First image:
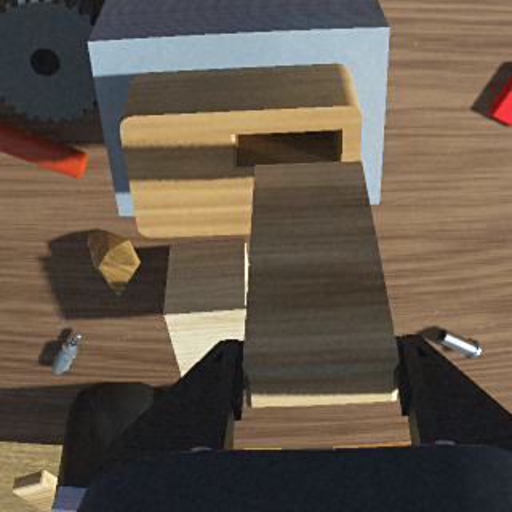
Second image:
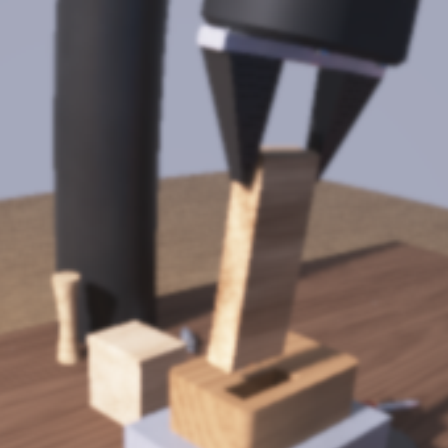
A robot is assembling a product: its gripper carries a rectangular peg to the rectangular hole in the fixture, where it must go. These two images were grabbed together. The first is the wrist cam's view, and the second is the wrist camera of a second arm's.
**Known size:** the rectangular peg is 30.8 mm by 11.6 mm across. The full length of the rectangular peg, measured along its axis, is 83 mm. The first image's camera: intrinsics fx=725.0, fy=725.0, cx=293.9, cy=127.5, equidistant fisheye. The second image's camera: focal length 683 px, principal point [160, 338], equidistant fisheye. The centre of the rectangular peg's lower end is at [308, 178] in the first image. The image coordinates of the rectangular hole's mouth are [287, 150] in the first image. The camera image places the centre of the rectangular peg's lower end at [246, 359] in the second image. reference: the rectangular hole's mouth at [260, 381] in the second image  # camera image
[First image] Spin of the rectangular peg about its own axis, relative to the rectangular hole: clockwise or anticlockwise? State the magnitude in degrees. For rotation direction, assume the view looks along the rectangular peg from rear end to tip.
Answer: Anticlockwise, 1.0 deg

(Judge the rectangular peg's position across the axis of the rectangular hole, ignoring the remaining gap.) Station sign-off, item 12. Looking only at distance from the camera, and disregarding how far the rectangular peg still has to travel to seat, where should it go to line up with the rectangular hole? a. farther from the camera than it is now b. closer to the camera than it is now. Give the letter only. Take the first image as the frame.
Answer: b

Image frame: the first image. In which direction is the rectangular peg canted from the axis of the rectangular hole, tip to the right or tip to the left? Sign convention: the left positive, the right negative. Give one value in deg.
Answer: -2.1

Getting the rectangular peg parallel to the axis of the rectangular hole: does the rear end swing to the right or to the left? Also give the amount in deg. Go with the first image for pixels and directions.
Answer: Right, 2.1 deg

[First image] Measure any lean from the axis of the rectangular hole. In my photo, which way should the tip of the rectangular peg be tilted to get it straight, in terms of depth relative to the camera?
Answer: Toward the camera

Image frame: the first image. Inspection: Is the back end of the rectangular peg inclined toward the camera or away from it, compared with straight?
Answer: The back end is inclined 6.0° toward the camera.
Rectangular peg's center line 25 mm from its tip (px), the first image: [311, 227]
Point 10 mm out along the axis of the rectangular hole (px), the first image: [289, 170]
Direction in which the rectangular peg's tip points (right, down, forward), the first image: [-0.02, -0.45, 0.89]
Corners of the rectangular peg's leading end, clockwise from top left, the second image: [212, 363], [261, 347], [278, 356], [229, 373]
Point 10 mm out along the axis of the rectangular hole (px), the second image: [262, 359]
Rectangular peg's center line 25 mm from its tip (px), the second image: [256, 300]
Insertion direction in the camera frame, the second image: [0.00, 0.92, 0.39]
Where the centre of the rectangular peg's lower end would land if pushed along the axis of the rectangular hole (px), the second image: [244, 383]
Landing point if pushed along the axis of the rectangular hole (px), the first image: [306, 158]
